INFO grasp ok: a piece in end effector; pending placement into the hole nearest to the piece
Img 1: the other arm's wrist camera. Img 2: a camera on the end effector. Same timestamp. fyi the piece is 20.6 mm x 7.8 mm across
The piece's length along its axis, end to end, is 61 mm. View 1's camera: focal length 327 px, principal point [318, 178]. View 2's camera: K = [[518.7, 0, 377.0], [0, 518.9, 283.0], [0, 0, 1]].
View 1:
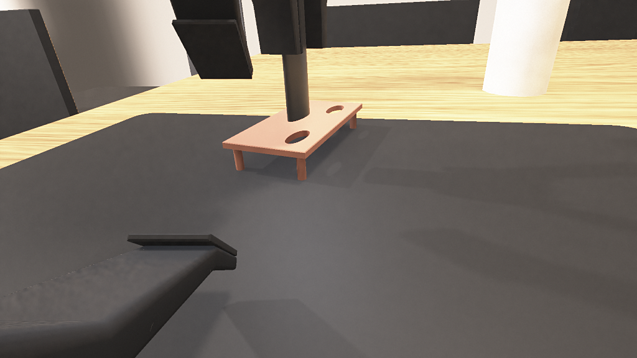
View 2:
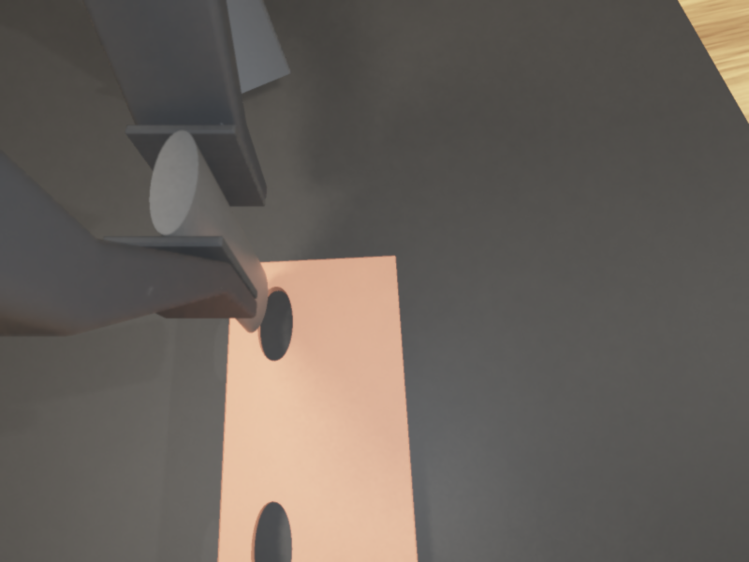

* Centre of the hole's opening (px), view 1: [297, 136]
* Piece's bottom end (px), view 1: [299, 116]
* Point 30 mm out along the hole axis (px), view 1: [293, 83]
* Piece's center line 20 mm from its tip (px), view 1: [296, 78]
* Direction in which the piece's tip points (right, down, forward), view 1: [0.04, 0.89, 0.45]
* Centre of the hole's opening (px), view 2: [275, 322]
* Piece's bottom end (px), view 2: [253, 297]
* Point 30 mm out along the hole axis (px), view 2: [253, 288]
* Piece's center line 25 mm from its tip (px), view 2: [230, 262]
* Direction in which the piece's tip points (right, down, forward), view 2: [0.00, 0.35, 0.94]
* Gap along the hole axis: 13 mm
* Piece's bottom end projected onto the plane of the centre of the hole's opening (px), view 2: [263, 311]
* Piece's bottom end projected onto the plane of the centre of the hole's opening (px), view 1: [300, 139]
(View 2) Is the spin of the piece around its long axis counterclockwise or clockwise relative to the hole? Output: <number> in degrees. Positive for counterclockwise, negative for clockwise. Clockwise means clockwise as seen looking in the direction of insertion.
-3
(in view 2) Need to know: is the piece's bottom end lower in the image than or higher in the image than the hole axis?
Higher
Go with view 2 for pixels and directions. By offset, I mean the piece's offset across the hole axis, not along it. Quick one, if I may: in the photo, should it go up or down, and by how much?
Down, 4 mm
